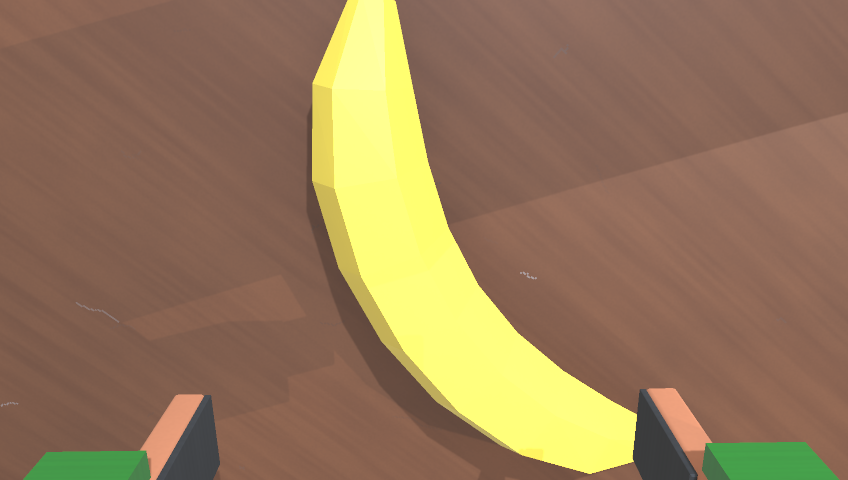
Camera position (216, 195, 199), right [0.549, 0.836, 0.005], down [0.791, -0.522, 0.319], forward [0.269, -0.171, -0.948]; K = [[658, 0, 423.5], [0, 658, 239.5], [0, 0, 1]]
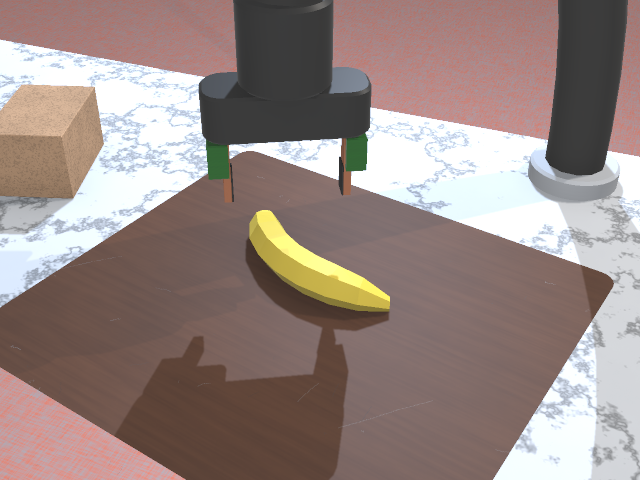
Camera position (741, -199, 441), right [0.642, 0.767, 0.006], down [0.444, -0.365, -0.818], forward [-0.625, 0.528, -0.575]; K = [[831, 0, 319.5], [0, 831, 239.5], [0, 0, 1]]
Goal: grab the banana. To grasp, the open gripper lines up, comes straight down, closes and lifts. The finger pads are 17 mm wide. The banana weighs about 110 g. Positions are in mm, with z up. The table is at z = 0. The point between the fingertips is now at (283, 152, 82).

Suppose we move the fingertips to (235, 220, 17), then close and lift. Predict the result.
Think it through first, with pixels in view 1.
Open fingertips: (377, 30) and (706, 26)
Their height above the table: 17 mm
Way in: a finger hits the banana at (351, 63).
Answer: A finger hits the banana on the way in.

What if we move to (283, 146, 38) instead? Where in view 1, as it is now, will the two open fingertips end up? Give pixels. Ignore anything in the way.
(248, 342) and (568, 338)

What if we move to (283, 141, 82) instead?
(178, 452) and (592, 447)

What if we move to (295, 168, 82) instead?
(312, 435) and (730, 429)

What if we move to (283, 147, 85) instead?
(195, 447) and (620, 442)

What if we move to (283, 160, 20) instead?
(301, 290) and (597, 287)
